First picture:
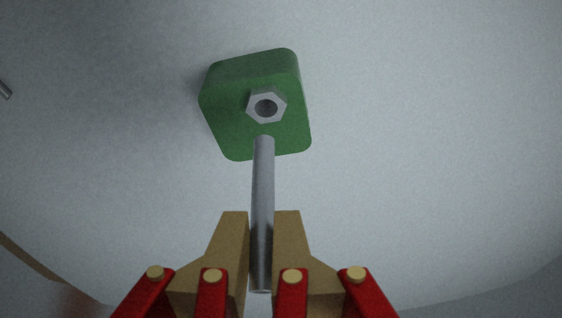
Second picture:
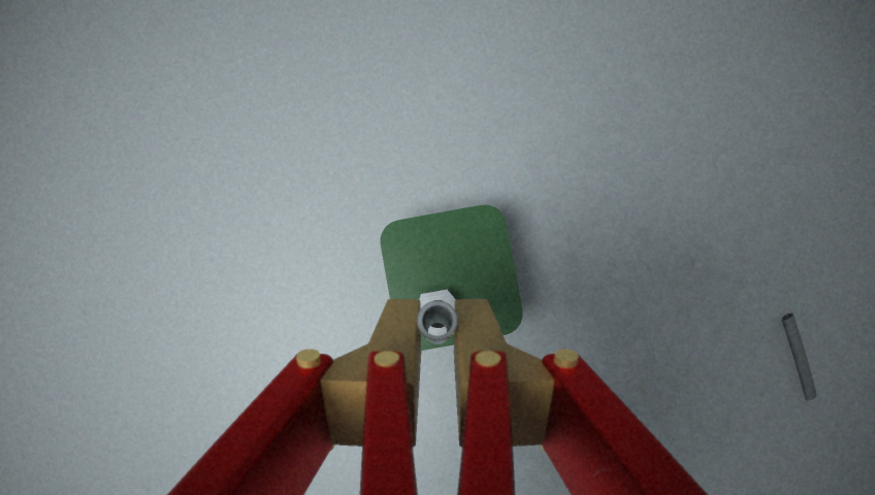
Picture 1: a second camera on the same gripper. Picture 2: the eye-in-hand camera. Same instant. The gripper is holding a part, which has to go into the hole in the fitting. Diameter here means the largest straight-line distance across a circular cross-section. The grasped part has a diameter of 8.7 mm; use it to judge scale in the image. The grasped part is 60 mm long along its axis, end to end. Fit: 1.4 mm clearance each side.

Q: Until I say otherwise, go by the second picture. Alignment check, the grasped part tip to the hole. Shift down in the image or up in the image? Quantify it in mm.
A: 4 mm up

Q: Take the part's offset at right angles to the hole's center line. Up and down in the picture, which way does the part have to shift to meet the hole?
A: Up

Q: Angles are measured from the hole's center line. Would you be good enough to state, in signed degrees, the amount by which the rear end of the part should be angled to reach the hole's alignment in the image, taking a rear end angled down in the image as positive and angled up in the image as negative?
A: +9°
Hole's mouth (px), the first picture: (266, 108)
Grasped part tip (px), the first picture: (264, 141)
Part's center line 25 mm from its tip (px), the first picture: (263, 195)
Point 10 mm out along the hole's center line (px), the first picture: (265, 121)
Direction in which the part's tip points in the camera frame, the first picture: [-0.01, -0.83, 0.56]
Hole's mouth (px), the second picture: (438, 314)
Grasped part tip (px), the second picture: (437, 332)
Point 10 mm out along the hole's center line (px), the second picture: (438, 315)
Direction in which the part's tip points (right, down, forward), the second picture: [0.00, 0.23, 0.97]
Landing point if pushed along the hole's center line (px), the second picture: (437, 324)
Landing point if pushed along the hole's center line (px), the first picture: (265, 101)
